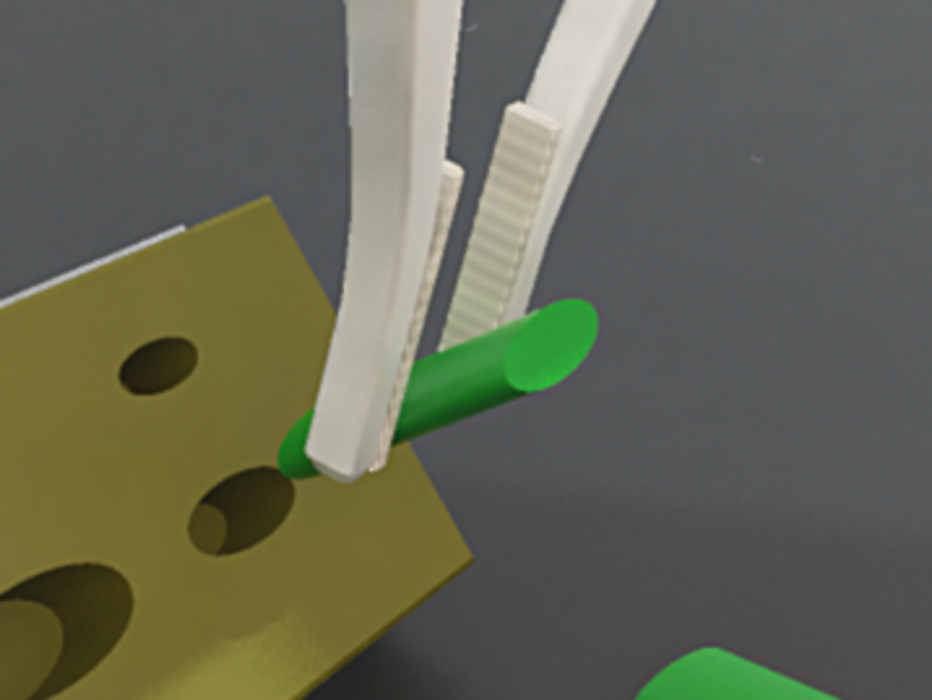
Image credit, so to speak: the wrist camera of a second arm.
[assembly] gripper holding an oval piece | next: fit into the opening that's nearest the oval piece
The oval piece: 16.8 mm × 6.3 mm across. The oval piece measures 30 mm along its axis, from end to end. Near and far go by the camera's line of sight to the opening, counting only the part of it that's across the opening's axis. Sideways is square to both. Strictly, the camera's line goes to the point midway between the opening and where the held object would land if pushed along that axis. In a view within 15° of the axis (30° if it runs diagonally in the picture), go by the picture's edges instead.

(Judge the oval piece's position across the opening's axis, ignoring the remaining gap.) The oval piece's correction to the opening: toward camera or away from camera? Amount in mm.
Toward camera, 3.9 mm.
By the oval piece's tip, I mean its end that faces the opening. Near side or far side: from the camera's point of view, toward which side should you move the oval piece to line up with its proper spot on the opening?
Near side
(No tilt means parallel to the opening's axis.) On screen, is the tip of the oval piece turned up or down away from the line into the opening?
up
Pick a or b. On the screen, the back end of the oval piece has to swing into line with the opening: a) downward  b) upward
b
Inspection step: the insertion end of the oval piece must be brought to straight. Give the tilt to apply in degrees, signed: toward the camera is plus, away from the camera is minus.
4°
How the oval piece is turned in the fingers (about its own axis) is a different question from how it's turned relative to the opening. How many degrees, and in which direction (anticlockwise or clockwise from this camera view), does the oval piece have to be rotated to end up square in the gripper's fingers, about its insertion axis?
4°, clockwise
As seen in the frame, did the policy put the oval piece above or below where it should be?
Above
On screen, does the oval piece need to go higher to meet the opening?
No
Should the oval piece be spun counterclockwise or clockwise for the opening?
Clockwise
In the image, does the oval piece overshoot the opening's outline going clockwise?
No.
